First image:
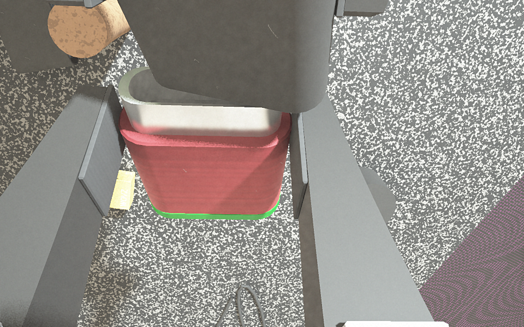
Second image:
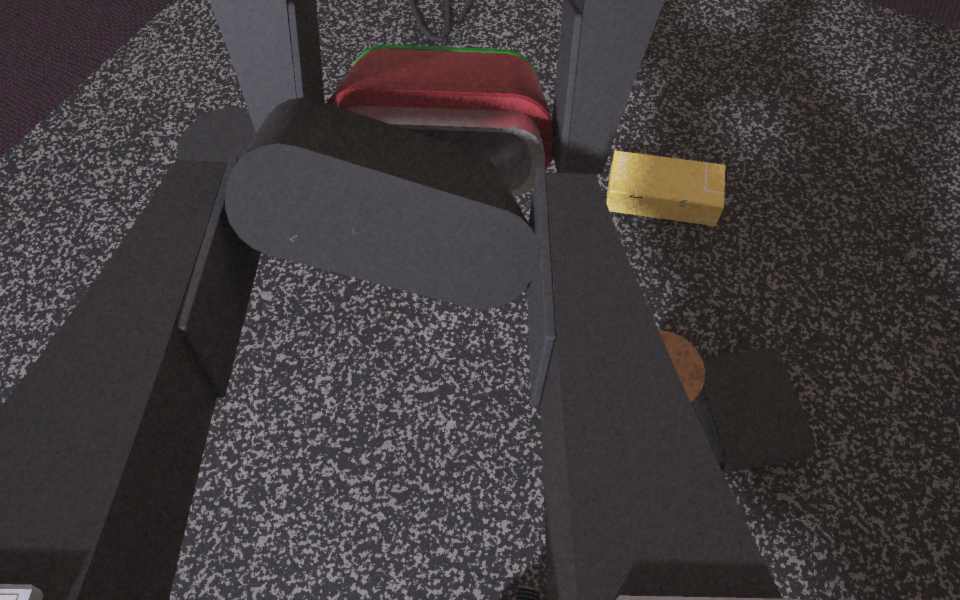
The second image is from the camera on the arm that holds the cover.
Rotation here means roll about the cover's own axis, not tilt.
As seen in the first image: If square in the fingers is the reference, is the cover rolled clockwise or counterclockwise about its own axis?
clockwise
